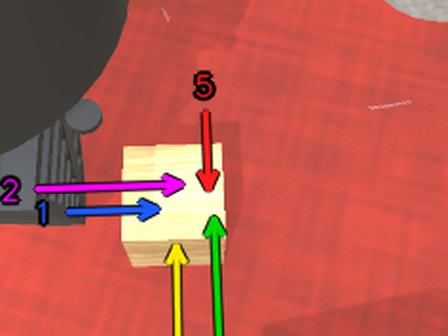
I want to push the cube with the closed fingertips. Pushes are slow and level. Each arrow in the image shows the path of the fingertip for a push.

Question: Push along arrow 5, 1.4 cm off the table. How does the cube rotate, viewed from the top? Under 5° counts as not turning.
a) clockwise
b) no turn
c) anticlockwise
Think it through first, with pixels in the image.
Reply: The push goes from [205, 113] to [208, 188].
In the image, it goes mostly down.
The center of mass is at [175, 207].
The push's line passes right of the center of mass.
Pushing down, right of the center of mass, turns it clockwise.
Answer: a
